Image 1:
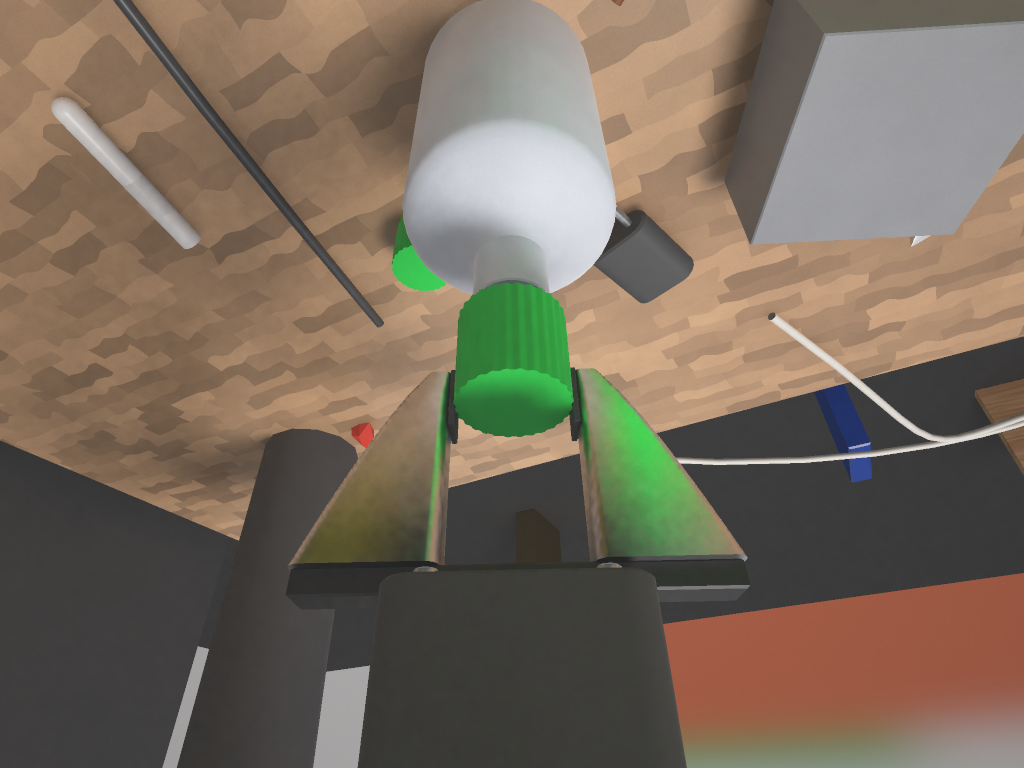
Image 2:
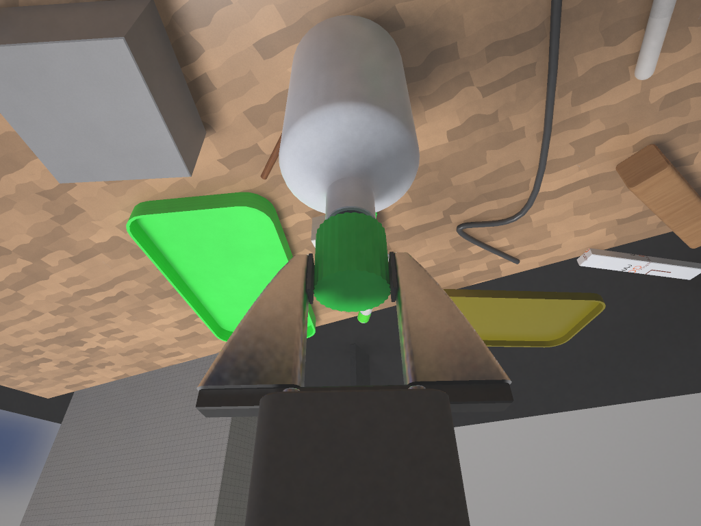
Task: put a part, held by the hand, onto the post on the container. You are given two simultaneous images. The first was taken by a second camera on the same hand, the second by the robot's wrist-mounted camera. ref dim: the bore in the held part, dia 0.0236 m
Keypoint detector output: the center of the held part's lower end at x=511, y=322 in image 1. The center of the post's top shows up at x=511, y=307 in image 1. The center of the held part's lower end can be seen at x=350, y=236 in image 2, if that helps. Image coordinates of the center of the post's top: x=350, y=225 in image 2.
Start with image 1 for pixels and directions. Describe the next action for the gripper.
It's lined up and straight, so slide it straight on.
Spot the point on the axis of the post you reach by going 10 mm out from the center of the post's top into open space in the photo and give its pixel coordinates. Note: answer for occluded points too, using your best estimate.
x=512, y=334
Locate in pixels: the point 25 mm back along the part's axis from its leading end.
x=513, y=396
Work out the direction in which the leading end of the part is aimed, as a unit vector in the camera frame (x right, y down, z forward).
[-0.02, -0.80, 0.60]
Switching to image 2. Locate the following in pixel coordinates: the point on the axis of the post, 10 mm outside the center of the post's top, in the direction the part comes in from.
x=351, y=242
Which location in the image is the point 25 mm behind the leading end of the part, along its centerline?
x=352, y=286
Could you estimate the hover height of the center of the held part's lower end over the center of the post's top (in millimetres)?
6.1 mm
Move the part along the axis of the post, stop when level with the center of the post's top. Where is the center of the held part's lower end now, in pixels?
x=350, y=225
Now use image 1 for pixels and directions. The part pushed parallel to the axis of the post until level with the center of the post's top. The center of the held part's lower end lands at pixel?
x=511, y=306
